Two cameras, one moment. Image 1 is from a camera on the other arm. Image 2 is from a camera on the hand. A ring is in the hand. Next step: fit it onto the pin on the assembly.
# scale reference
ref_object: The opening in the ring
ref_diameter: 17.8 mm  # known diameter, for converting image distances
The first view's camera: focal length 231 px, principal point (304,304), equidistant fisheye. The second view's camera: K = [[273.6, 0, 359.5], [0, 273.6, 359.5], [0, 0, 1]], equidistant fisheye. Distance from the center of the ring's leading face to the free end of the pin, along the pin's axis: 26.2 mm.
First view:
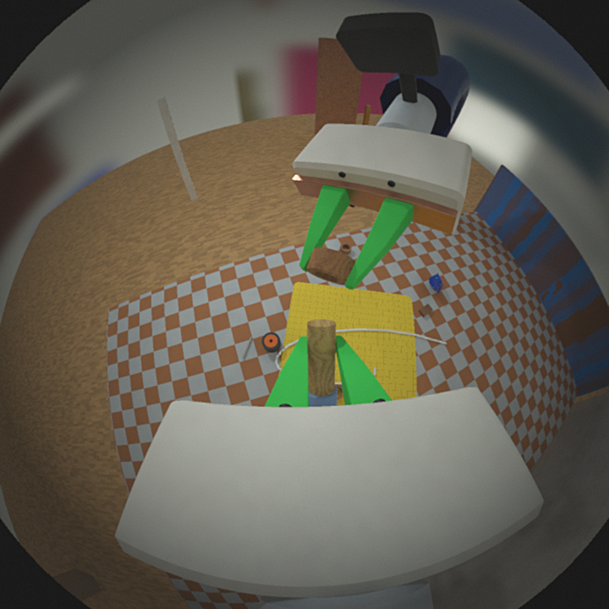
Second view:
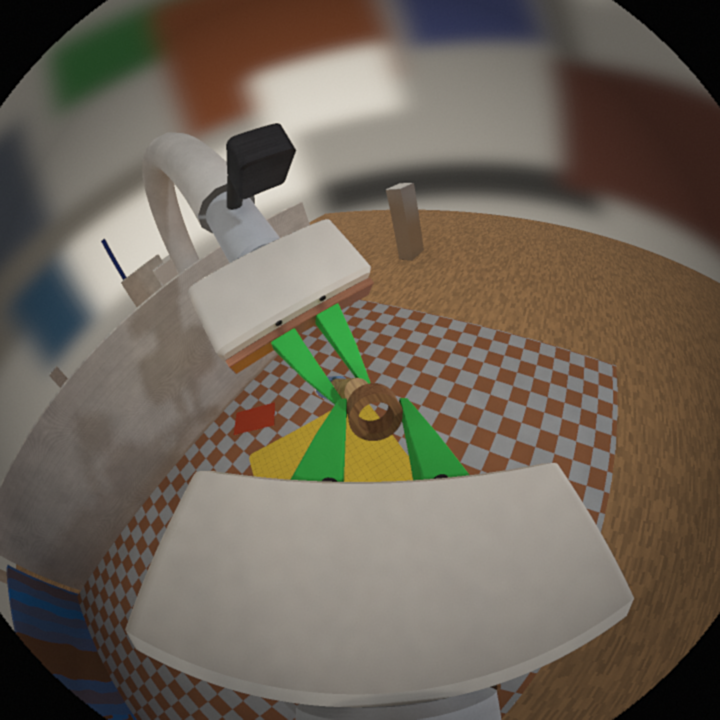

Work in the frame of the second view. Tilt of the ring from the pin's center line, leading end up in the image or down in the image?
Up
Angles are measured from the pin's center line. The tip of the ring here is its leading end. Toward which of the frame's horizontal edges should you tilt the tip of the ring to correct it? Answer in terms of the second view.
Toward the bottom edge
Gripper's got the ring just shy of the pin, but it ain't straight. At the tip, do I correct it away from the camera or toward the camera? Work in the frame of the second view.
Toward
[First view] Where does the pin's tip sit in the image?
(321,322)
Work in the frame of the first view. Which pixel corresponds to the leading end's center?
(327,277)
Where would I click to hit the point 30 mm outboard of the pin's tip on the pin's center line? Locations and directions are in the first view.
(320,271)
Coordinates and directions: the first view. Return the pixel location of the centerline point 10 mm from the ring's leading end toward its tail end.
(333,261)
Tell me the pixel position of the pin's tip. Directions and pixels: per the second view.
(357,391)
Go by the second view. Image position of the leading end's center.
(371,406)
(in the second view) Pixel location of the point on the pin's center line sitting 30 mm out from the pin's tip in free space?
(376,394)
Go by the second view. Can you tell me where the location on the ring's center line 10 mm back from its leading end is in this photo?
(375,415)
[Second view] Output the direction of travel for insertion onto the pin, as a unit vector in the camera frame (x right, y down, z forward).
[-0.33, 0.07, 0.94]
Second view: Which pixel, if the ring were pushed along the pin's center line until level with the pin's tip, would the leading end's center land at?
(356,402)
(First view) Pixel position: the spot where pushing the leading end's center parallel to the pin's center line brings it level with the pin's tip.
(328,320)
